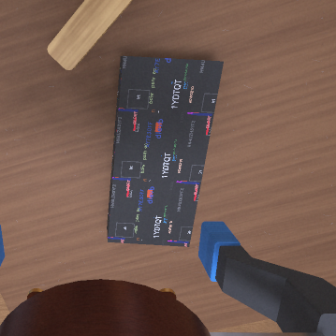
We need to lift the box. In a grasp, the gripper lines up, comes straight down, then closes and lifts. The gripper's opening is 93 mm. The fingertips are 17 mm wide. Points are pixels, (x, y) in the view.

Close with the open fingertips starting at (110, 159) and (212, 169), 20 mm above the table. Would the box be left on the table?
No.
